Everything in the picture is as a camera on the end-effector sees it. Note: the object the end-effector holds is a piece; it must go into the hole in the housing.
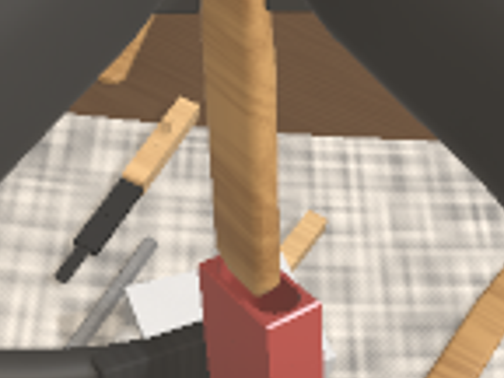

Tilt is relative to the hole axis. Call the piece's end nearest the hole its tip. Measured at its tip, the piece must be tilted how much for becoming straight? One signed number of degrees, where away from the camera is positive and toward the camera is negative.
-4°

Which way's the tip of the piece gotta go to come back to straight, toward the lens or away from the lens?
Toward

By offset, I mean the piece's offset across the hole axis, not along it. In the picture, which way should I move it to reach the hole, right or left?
right
